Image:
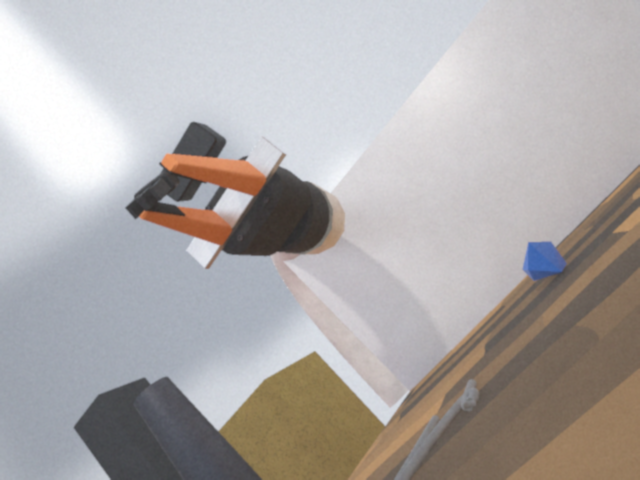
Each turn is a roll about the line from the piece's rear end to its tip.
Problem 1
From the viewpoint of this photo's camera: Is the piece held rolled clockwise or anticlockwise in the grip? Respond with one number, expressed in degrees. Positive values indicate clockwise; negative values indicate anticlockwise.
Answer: +19
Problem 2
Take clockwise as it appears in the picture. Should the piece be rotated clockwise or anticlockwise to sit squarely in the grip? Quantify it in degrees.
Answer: Anticlockwise, 19 degrees
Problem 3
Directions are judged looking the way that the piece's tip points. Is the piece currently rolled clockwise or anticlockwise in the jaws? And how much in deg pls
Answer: Anticlockwise, 19 degrees
